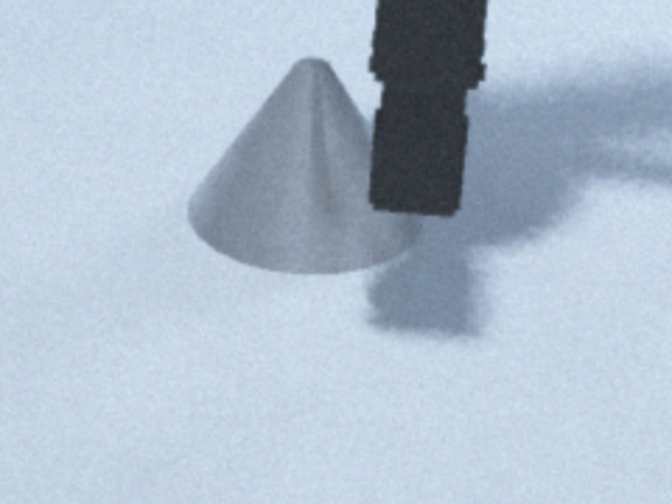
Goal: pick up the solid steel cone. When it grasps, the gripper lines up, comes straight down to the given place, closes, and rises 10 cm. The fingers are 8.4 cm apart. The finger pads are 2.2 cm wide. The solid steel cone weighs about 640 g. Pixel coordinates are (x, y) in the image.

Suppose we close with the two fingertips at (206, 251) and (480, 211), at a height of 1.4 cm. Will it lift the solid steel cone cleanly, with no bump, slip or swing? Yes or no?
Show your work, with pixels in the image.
Way in: clear.
The fingers overlap it by 0.4 cm from their tips.
They meet a corner or a slope.
That's too steep for friction to hold.
Answer: No
